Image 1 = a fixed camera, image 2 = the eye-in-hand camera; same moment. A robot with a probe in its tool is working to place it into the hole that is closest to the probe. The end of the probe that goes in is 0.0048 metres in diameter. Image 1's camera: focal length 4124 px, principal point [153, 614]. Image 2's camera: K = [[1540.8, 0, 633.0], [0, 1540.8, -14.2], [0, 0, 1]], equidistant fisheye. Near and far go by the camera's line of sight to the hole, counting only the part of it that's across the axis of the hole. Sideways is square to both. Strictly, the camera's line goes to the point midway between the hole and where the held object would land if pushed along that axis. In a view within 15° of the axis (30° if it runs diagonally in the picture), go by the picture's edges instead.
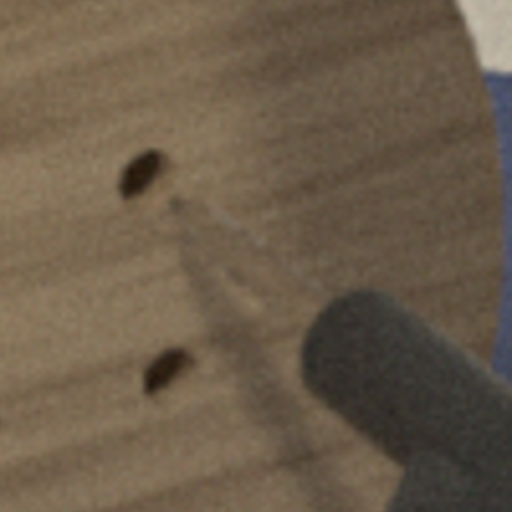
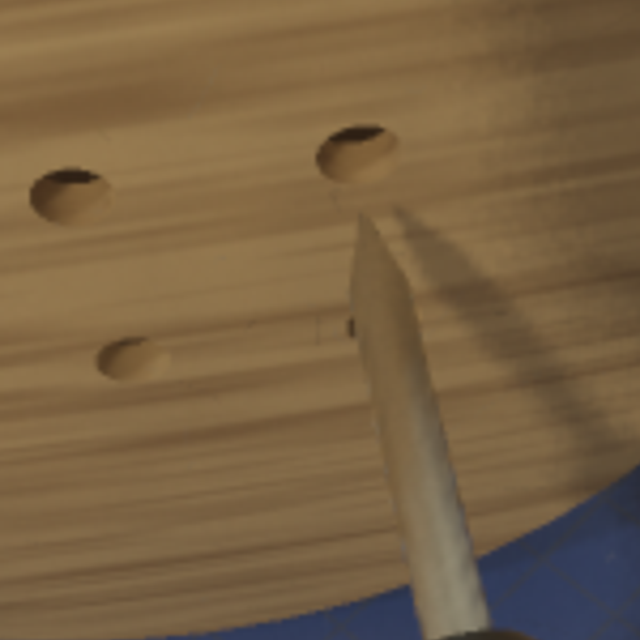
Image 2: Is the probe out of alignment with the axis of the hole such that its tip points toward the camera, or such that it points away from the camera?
toward

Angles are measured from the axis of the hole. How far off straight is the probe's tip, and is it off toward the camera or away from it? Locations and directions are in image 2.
4°, toward the camera

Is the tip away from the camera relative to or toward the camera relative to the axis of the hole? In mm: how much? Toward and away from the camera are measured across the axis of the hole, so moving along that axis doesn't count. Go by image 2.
0 mm

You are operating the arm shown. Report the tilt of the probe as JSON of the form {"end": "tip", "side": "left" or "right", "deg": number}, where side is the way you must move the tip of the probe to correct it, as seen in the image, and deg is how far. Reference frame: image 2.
{"end": "tip", "side": "right", "deg": 2}

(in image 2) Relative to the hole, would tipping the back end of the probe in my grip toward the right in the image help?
No
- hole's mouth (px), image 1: [148, 180]
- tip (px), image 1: [169, 200]
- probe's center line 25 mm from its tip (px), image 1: [285, 292]
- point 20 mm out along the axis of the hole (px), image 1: [233, 242]
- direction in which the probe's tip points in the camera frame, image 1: [-0.47, -0.45, 0.76]
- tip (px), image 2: [363, 214]
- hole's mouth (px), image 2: [359, 155]
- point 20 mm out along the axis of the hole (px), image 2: [396, 357]
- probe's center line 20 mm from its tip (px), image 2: [411, 436]
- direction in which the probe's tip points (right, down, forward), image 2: [-0.27, -0.71, 0.65]
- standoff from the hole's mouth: 6 mm
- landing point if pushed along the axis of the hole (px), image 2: [353, 156]
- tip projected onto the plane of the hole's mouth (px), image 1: [144, 182]

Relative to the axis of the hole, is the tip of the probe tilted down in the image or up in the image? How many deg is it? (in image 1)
up, 1°

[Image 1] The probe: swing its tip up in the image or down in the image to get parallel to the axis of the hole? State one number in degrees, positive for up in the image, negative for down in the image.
-1
